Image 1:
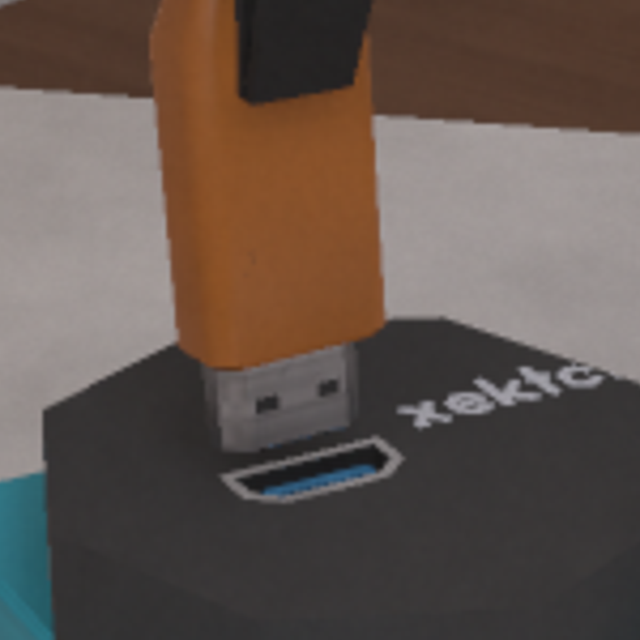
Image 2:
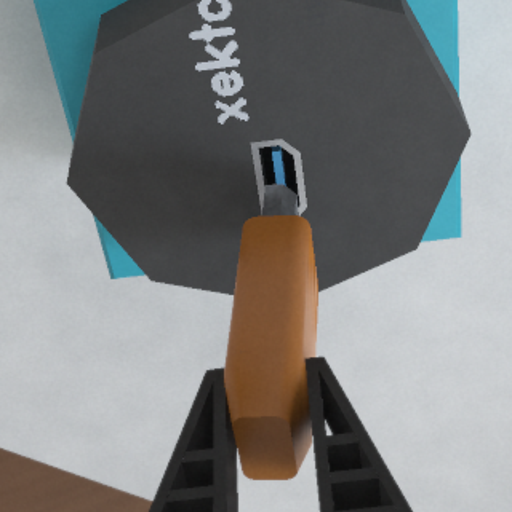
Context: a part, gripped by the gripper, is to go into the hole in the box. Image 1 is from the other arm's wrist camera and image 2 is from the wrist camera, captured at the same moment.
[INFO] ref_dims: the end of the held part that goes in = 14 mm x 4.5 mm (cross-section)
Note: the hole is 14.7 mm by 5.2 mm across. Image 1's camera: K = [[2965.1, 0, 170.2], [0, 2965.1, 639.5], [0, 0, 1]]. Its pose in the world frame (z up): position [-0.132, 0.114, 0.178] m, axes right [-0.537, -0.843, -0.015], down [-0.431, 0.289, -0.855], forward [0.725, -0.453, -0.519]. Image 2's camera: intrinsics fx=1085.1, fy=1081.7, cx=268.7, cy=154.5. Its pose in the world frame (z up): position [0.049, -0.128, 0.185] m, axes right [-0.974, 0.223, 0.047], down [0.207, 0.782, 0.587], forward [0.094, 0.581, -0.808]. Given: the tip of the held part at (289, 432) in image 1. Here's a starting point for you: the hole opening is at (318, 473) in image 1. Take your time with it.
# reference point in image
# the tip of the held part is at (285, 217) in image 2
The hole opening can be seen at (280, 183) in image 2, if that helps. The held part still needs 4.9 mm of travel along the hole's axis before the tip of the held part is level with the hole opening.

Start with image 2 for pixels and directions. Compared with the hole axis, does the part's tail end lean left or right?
left

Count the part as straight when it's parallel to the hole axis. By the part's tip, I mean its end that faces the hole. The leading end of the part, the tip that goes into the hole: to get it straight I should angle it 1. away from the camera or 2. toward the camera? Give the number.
1

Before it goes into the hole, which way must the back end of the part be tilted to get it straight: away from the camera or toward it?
The back end must be tilted 1.8° toward the camera.

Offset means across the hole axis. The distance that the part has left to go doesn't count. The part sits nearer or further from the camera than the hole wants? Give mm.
Further, 3.1 mm.

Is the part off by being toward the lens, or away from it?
Away from the lens, 3.1 mm.
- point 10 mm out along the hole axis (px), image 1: (319, 374)
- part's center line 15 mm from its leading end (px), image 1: (277, 275)
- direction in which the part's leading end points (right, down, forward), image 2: [0.07, -0.62, 0.78]
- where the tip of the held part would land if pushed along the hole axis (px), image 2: (283, 198)
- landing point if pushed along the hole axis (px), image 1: (289, 480)
